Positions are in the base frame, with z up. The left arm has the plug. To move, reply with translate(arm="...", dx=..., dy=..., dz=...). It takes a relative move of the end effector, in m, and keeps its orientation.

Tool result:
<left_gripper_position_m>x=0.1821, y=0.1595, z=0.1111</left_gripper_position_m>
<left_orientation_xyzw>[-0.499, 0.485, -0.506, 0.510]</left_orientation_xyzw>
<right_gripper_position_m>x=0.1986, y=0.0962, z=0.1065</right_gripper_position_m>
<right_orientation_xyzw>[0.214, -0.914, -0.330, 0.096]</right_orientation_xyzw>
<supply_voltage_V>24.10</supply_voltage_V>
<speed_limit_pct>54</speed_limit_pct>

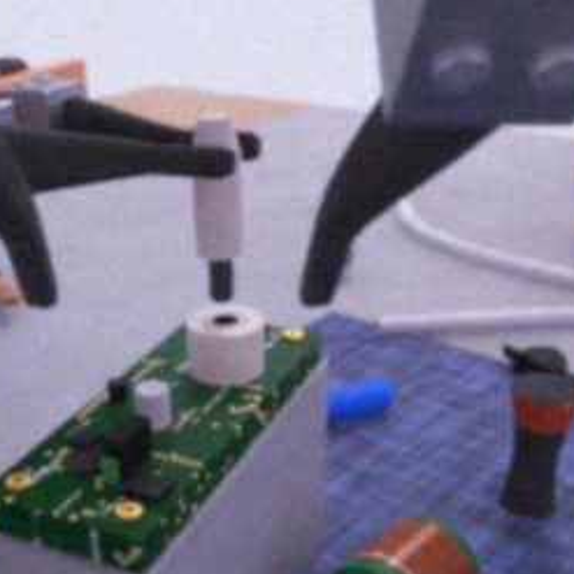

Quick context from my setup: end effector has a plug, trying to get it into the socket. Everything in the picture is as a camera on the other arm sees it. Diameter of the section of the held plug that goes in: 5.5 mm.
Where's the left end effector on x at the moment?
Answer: 0.1821 m
